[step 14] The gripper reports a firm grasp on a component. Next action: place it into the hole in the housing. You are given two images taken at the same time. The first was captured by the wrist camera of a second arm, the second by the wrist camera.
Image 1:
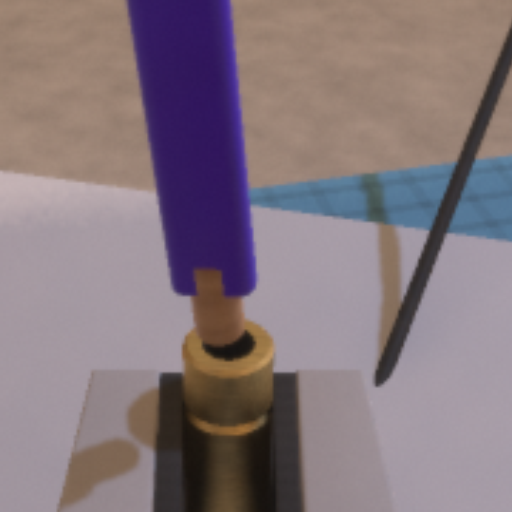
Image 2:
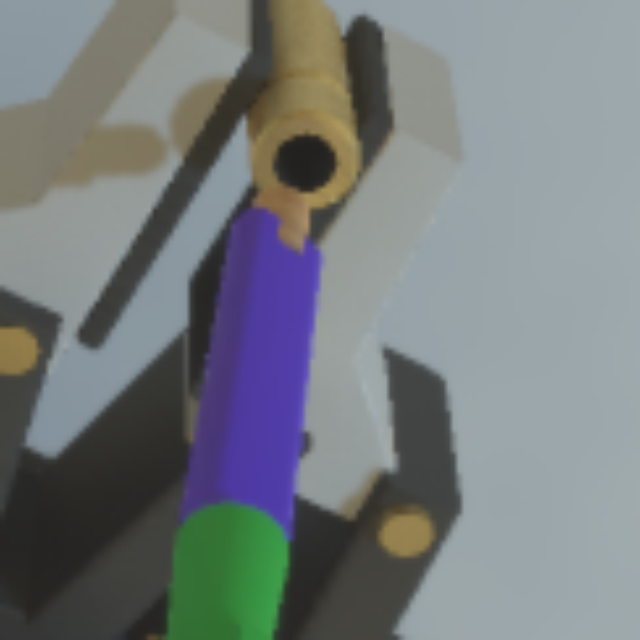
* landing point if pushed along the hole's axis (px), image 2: (279, 187)

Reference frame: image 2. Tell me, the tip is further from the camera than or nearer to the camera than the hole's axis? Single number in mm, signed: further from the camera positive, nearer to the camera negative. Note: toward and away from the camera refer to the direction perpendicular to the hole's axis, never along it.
2
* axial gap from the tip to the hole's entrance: 4 mm
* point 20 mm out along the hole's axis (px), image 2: (320, 293)
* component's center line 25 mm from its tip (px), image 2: (255, 385)
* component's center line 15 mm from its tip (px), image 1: (202, 189)
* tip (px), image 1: (220, 329)
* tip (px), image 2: (281, 210)
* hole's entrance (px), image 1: (228, 343)
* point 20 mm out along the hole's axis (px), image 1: (230, 150)
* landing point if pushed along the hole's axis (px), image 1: (220, 362)
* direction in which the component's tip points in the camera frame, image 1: [0.09, 0.67, 0.73]

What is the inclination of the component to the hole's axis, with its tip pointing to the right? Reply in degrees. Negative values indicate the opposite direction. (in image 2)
7

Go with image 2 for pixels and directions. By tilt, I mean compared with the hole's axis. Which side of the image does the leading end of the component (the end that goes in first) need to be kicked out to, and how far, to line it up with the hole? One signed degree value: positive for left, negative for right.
7°
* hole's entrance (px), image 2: (305, 163)
